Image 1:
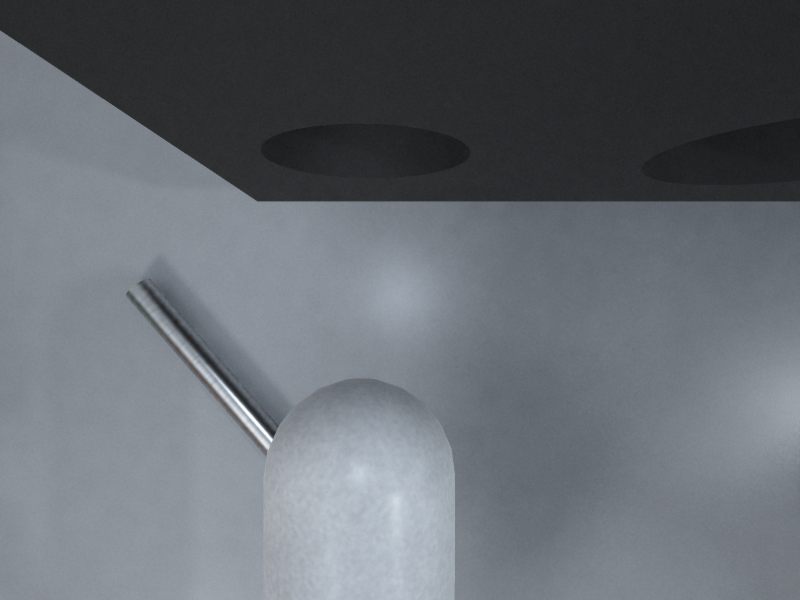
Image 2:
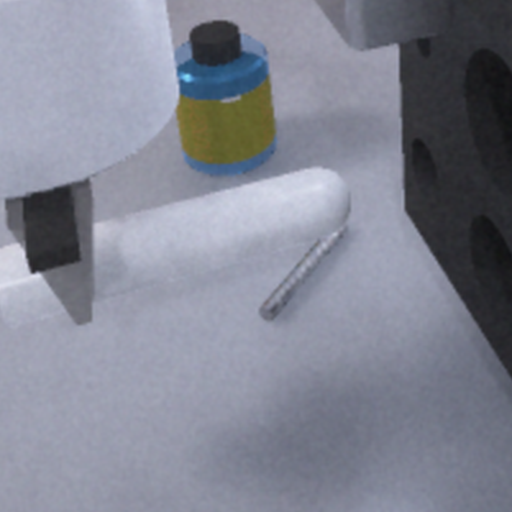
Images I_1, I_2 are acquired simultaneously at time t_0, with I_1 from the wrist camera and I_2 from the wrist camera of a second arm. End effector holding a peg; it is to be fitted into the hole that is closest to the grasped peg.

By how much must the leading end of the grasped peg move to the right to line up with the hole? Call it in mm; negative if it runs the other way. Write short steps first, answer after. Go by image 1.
Tip at (360, 381), hole at (366, 156)
Gap along the axis ≈ 29.2 mm
Pushed straight in, it lands at (360, 157)
Its miss has a component of 6.2 px to the left
Scale that way ≈ 7.71 px/mm
Offset = 6.2 / 7.71 = 0.8 mm
Final answer: 0.8
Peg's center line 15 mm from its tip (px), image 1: (360, 495)
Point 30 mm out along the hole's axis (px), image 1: (366, 387)
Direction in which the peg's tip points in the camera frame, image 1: [0.00, -1.00, -0.01]
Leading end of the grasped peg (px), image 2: (349, 194)
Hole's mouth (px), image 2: (425, 173)
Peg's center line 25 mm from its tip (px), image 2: (280, 212)
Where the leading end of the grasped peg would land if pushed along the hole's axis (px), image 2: (424, 173)
